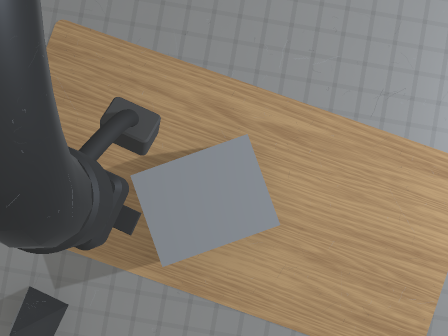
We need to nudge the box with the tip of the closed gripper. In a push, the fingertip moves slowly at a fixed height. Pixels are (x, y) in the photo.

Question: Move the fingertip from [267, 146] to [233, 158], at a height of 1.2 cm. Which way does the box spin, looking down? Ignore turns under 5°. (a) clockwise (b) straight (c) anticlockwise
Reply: c
